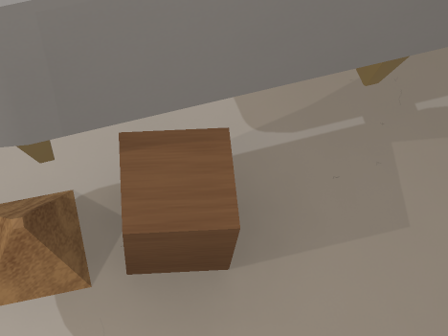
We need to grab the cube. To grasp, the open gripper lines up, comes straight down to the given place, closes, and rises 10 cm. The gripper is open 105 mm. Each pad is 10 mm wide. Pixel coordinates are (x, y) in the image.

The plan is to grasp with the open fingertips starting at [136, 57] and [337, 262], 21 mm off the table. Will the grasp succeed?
No.
